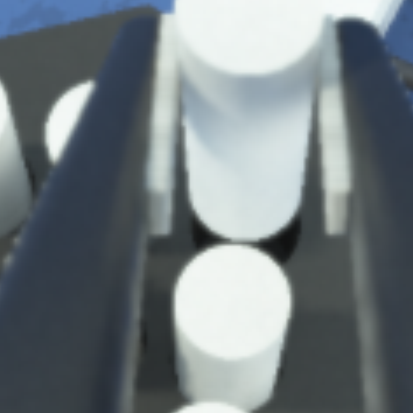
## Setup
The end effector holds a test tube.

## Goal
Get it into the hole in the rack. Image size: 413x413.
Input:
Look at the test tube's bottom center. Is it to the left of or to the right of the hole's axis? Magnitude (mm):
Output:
Left, 0.6 mm
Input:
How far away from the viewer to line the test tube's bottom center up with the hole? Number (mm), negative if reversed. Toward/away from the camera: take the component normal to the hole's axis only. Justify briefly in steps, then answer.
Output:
Bottom at x=245, y=188, hole at x=245, y=225
Gap along the axis ≈ 30.9 mm
Pushed straight in, it lands at x=239, y=256
Its miss has a component of 31.5 px toward the viewer
Scale that way ≈ 6.44 px/mm
Offset = 31.5 / 6.44 = 4.9 mm
So: 4.9
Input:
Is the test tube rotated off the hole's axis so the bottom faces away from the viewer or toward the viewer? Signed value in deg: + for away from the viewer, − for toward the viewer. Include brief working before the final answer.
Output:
If it were straight, the test tube would be seen about 19° from end-on
It's seen about 18° from end-on
Its back end leans 19 - 18 = 1° toward the viewer, so its bottom points away from the viewer
So: 1
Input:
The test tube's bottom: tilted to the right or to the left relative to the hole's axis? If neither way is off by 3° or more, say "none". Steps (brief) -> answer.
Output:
Bottom at x=245, y=188
50 mm back along its center line: x=249, y=36
If it were straight, that would be at x=260, y=30
The difference has a component of 10.6 px to the left
At about 9.69 px/mm, that's 10.6 / 9.69 = 1.1 mm
Its back end leans asin(1.1 / 50) = 1° that way, so its bottom points to the right
So: none
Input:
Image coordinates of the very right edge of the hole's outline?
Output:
x=300, y=230
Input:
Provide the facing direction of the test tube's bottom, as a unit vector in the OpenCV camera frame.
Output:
[-0.01, 0.42, 0.91]
